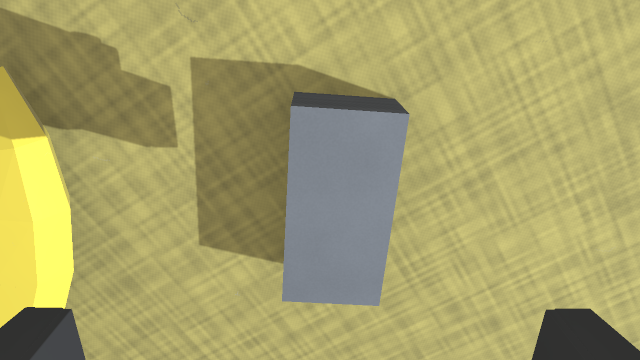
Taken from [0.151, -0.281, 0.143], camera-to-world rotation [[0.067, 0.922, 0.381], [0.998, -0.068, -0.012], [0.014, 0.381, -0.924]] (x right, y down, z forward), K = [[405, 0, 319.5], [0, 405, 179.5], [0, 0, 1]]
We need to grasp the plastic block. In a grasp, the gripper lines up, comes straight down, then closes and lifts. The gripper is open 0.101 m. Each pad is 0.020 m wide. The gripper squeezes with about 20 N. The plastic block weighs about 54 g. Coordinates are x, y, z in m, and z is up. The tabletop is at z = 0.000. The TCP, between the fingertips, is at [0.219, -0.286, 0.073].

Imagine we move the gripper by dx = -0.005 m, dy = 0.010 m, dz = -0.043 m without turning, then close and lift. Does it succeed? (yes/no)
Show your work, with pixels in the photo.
Open fingertips: [180, 226] and [500, 228]
Their height above the table: 0.030 m
Way in: clear.
Between the pads: nothing. They close 0.007 m short of it.
Answer: no
